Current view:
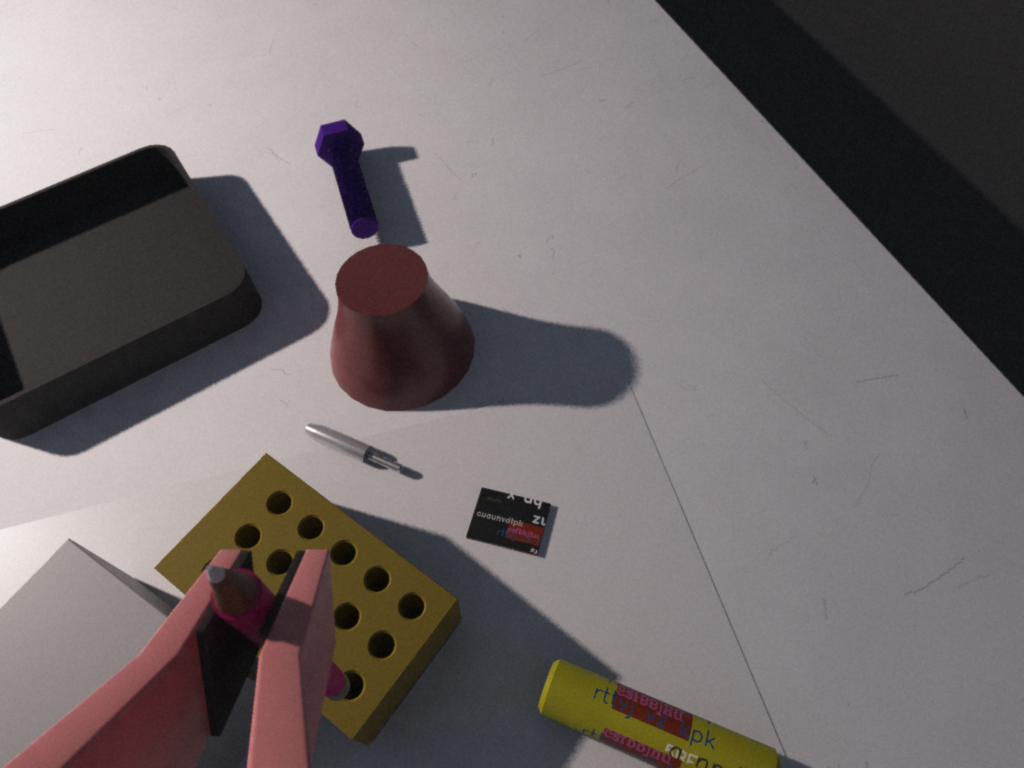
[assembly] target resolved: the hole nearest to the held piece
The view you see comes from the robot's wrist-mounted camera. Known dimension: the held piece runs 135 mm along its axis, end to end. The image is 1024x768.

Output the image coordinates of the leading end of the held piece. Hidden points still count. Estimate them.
(337, 687)

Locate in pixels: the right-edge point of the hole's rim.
(363, 685)

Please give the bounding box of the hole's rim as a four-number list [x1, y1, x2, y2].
[337, 672, 363, 699]

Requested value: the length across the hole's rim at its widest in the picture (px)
28 px

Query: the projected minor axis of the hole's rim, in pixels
25 px

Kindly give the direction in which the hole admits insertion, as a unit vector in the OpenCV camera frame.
[-0.03, 0.48, 0.88]

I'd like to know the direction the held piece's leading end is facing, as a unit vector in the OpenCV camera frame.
[-0.08, 0.49, 0.87]

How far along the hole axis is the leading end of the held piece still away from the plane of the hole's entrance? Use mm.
Hard to tell from nearly end-on: probably 30 to 59 mm. A side view would help.

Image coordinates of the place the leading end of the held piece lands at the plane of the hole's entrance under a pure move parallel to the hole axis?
(355, 698)

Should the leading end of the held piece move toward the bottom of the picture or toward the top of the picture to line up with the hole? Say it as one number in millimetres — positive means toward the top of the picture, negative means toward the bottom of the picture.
4.1

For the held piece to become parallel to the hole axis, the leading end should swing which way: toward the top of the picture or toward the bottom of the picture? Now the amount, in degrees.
Up, 1°

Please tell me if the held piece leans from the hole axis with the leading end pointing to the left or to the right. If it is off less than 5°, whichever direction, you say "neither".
neither
